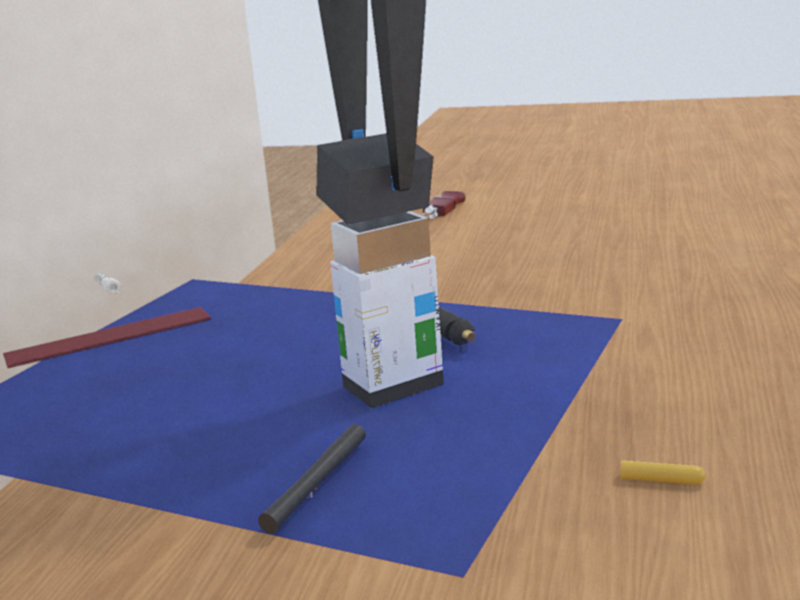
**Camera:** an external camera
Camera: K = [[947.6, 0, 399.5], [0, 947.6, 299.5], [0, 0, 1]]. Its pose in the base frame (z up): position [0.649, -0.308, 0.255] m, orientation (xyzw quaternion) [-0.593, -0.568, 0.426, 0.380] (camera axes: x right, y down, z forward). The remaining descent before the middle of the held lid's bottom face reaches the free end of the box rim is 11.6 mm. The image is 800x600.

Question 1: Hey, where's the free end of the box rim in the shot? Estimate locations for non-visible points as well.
[379, 220]
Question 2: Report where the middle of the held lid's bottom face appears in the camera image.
[372, 201]
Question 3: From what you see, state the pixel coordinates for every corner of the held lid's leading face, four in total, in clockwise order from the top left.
[316, 195], [395, 180], [429, 207], [347, 225]
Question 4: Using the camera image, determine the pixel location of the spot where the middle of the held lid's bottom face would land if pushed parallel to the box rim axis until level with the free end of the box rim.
[374, 221]
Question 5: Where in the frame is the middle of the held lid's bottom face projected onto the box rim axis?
[377, 201]
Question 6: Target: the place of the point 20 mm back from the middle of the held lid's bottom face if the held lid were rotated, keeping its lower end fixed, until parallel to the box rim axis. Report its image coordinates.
[369, 167]
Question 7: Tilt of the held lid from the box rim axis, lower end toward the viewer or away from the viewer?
Away
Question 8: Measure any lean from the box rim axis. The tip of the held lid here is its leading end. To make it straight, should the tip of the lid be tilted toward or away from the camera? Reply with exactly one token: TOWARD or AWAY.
TOWARD
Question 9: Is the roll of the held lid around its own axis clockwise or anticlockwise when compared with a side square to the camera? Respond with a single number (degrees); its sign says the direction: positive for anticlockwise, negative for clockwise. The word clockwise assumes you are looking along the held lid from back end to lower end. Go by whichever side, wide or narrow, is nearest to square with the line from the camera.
30.7
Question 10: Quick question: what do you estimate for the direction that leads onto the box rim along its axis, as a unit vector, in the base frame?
[0.00, 0.00, -1.00]
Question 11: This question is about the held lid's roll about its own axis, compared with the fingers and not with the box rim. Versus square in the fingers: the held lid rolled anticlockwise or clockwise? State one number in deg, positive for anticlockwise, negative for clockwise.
0.1
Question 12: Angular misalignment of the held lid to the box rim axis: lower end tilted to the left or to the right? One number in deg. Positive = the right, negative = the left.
-7.5
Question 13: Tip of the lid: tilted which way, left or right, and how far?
7.5° to the left
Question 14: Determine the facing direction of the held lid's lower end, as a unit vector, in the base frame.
[-0.22, -0.14, -0.97]
